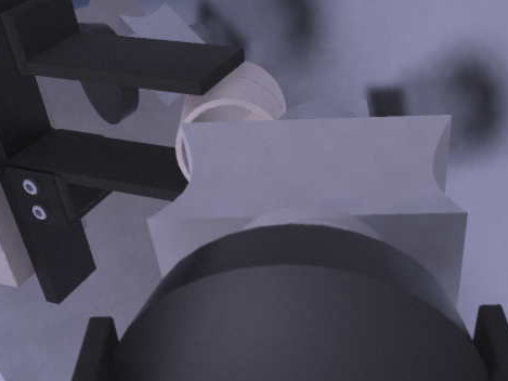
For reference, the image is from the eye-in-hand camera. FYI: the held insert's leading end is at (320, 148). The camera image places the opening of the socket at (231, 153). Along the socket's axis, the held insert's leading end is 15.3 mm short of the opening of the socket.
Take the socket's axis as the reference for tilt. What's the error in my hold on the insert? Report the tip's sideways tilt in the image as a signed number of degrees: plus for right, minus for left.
5°

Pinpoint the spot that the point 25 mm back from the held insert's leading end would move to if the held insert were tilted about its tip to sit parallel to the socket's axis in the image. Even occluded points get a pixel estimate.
(326, 210)

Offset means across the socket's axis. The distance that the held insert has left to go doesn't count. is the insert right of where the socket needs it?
yes

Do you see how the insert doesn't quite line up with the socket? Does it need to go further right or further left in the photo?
It needs to go further left.

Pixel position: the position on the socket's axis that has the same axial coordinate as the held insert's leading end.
(228, 185)

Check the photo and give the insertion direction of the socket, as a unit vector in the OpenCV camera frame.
[-0.04, -0.68, 0.73]

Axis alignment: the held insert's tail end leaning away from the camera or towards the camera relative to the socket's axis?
away

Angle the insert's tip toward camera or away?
away

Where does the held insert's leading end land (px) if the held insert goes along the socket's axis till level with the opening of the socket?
(317, 117)

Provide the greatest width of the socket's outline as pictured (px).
98

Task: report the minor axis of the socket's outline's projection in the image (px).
89

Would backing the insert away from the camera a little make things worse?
No

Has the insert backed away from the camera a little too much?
No

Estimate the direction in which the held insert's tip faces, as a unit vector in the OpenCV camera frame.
[0.05, -0.73, 0.68]

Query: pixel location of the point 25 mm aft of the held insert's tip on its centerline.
(314, 218)
